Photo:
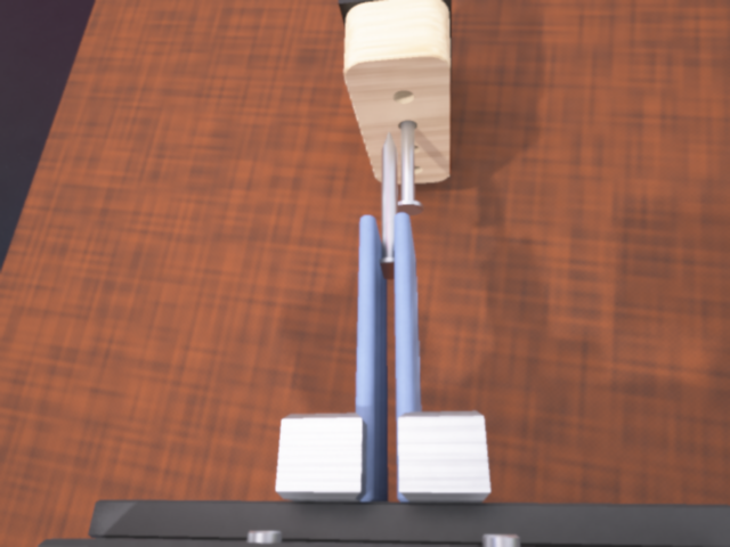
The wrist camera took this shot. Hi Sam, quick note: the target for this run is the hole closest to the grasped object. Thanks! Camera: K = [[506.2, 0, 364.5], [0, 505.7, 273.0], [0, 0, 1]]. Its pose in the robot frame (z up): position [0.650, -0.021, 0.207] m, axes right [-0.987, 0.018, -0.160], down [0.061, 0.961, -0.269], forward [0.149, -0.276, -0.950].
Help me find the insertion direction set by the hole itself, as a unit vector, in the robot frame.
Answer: [-0.04, -1.00, 0.00]
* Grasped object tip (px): [389, 132]
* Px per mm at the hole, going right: 3.8
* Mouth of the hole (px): [403, 97]

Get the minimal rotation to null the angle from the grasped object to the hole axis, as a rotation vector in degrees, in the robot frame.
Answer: [-11, 0, -2]

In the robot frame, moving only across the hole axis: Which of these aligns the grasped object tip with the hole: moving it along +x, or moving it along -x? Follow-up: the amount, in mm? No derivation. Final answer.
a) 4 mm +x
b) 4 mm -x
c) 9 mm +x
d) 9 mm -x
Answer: b

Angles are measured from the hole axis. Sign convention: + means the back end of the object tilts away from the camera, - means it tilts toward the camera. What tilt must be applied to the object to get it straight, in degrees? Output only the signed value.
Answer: +11

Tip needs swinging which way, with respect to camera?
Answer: Toward the camera.
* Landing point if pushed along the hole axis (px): [389, 94]

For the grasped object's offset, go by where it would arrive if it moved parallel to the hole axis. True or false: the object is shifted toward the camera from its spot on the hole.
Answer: True

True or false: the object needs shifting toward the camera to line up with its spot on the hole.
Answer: False
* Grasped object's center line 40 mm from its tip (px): [390, 269]

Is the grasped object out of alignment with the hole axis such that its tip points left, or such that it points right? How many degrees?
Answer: Left, 1°
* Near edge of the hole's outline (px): [403, 90]
